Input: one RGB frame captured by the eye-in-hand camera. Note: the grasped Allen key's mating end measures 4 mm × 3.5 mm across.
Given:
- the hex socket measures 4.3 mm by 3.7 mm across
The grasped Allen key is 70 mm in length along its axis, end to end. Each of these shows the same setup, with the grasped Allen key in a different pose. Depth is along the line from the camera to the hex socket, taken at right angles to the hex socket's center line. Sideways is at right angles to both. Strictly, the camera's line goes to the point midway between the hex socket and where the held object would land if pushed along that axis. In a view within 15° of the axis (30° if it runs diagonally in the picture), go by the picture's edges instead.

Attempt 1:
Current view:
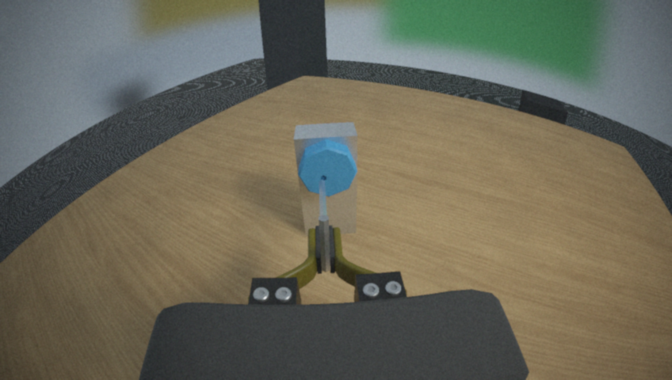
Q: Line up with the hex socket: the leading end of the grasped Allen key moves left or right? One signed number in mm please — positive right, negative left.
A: 1.2
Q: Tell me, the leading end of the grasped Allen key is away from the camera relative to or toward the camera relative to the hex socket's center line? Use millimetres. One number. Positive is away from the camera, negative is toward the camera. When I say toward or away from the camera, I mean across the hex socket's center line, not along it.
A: -2.7
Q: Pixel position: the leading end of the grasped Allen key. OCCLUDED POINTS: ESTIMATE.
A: (321, 182)
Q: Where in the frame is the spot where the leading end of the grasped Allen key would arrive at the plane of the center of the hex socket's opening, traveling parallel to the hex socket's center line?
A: (321, 174)
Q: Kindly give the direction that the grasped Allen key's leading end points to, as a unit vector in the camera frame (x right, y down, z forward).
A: [-0.06, -0.51, 0.86]

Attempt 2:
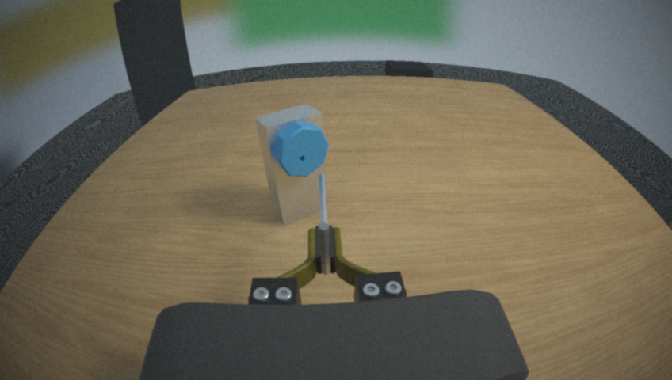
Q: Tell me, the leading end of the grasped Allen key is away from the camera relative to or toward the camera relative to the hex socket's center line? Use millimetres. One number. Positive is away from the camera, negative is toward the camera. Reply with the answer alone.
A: 1.5
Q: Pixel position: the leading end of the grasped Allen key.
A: (321, 176)
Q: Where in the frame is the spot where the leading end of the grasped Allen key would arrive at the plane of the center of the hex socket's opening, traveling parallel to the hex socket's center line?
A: (303, 159)
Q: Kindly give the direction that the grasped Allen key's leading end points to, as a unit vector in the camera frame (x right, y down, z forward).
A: [-0.06, -0.59, 0.81]

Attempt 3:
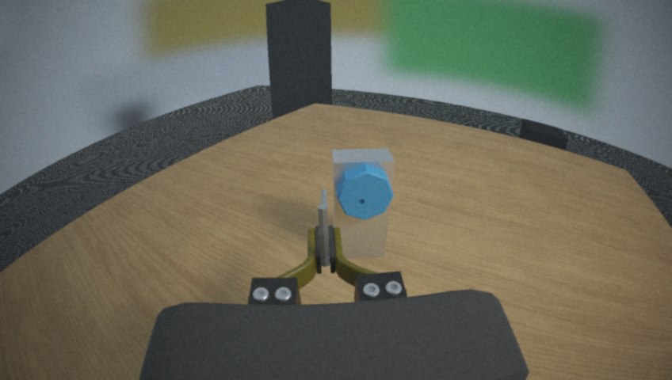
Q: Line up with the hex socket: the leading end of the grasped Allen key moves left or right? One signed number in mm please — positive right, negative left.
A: 22.7
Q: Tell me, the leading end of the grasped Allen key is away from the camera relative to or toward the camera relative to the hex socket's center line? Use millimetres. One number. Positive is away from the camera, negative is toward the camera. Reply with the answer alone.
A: -13.8
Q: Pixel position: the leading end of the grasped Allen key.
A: (323, 191)
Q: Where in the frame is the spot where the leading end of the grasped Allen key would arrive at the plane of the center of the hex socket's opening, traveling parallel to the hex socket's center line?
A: (323, 188)
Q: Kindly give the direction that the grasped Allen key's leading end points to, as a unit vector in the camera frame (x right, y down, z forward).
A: [-0.05, -0.40, 0.92]

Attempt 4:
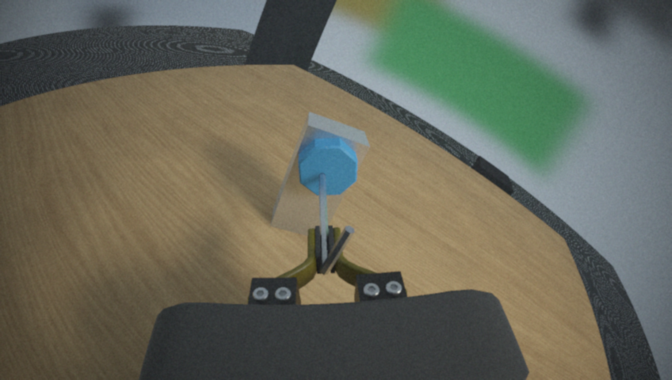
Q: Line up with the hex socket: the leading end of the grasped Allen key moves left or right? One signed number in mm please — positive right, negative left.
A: 0.0
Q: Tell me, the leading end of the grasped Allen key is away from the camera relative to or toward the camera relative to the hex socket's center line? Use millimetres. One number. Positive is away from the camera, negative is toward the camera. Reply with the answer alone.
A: -0.1
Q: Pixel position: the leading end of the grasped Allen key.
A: (322, 175)
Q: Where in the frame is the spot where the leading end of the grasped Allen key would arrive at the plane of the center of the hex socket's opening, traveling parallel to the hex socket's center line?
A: (322, 175)
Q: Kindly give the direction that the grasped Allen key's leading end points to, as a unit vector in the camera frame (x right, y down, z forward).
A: [-0.06, -0.59, 0.80]

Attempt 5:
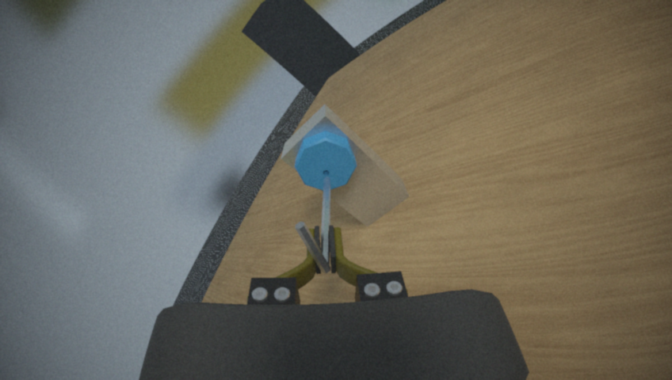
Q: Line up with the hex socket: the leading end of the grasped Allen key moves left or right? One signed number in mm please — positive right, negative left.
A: -0.5
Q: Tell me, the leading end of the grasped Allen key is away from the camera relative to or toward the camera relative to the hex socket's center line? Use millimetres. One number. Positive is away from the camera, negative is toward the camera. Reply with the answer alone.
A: 2.1
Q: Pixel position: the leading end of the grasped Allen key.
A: (327, 179)
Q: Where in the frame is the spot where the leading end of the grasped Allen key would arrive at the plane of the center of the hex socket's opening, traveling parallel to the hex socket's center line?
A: (327, 175)
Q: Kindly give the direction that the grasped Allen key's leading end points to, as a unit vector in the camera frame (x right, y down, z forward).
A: [-0.01, -0.55, 0.83]

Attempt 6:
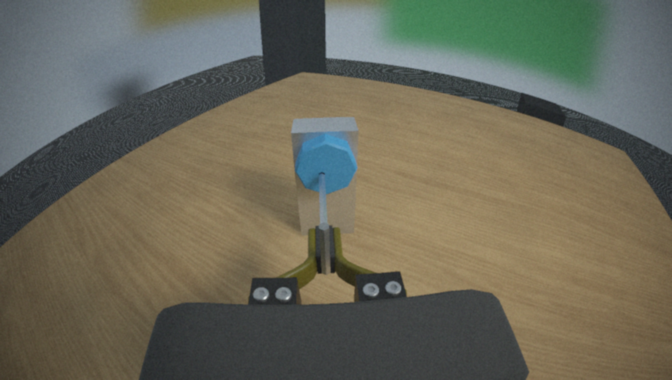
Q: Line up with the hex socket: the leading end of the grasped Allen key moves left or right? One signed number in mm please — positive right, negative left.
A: 0.0
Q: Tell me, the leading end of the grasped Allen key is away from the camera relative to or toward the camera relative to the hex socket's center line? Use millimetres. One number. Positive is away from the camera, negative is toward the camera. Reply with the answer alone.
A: 0.0
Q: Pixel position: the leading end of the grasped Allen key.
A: (321, 176)
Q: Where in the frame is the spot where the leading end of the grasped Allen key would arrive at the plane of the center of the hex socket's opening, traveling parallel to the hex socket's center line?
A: (321, 174)
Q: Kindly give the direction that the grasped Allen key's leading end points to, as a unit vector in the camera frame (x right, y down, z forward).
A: [-0.06, -0.59, 0.81]

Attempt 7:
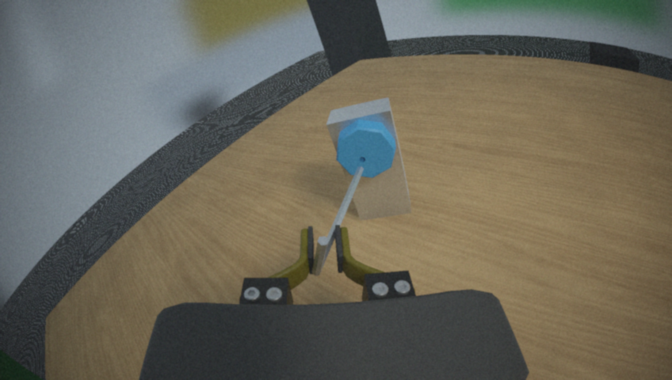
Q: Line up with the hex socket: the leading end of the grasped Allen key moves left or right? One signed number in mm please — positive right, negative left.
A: 0.7
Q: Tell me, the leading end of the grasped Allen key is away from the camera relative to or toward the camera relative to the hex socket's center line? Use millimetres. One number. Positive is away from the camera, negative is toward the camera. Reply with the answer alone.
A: -1.5
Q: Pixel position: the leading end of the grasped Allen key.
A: (360, 168)
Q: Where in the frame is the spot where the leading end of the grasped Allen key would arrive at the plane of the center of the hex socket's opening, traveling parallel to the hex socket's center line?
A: (361, 157)
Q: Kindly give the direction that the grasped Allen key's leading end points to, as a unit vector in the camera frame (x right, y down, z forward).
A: [0.32, -0.67, 0.67]

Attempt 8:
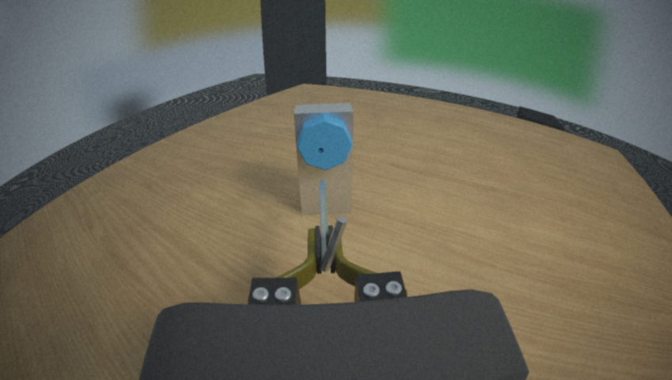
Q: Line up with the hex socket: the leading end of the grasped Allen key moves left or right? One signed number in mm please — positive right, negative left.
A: -0.4
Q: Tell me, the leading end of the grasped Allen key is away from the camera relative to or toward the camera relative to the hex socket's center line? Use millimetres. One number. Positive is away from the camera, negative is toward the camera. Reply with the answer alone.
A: 9.5
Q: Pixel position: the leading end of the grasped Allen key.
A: (322, 182)
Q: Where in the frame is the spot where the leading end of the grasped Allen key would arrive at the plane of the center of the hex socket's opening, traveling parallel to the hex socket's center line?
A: (322, 163)
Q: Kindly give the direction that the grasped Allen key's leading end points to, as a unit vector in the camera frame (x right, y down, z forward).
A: [-0.05, -0.51, 0.86]
